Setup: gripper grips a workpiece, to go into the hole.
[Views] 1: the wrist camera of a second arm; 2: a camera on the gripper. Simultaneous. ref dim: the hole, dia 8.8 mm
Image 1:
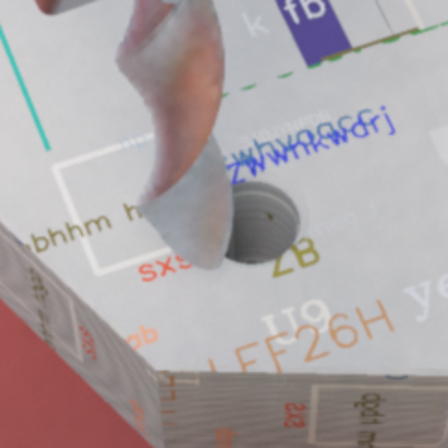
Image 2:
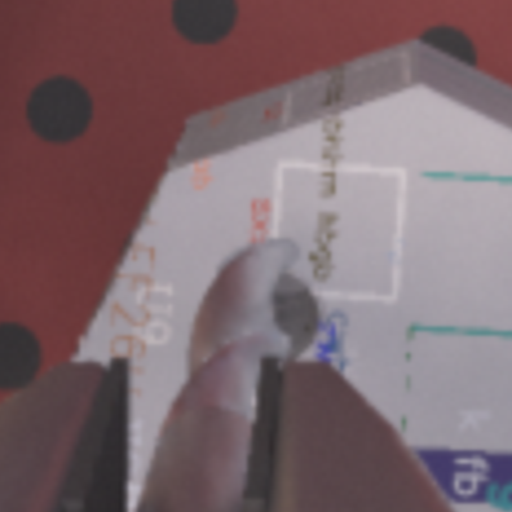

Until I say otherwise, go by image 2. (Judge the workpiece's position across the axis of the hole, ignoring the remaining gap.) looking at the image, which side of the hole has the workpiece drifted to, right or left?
left
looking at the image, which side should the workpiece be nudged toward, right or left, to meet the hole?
right
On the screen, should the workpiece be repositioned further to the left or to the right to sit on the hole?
It should be repositioned further to the right.
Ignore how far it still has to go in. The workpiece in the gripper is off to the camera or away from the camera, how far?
To the camera, 6 mm.
